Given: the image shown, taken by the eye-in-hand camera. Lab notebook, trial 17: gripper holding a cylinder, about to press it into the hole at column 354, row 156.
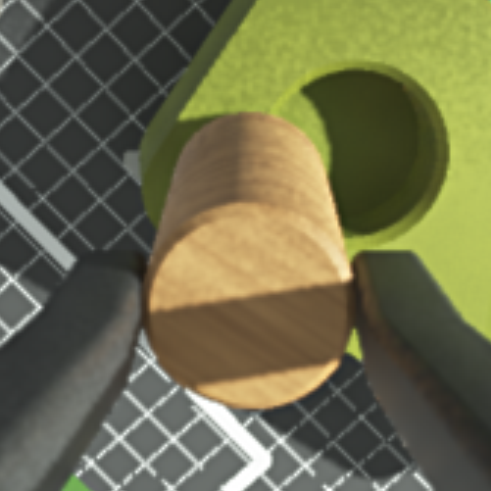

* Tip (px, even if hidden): [249, 185]
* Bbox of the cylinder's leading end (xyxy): [181, 117, 318, 251]
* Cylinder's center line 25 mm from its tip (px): [249, 217]
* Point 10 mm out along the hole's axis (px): [364, 168]
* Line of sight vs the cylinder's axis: 12°
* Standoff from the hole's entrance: 1 mm
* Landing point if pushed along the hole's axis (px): [248, 183]
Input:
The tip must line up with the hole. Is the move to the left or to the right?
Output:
Right
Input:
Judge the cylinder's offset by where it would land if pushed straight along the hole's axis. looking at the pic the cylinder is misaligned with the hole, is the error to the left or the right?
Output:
to the left
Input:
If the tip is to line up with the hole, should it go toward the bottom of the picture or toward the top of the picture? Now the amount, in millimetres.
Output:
Up, 5 mm
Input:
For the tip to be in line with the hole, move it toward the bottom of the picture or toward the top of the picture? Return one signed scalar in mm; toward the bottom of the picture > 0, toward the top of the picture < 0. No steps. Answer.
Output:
-5
